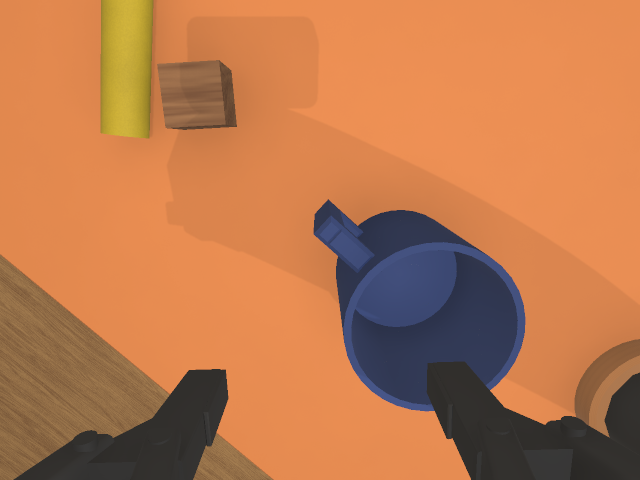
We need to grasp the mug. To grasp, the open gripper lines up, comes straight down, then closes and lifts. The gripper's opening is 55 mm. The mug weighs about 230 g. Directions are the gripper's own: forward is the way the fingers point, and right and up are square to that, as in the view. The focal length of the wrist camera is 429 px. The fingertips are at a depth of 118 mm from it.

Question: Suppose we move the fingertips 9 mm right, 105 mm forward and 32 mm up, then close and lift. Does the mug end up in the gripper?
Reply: No.

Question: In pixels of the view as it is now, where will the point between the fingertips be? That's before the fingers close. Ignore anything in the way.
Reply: (339, 207)

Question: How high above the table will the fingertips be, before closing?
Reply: 61 mm

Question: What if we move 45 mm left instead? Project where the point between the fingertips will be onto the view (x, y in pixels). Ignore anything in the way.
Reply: (163, 385)

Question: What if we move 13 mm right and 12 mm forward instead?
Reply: (367, 357)

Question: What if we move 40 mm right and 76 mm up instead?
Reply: (487, 86)

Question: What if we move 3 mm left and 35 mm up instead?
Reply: (310, 257)

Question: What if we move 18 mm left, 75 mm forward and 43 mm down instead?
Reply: (289, 378)
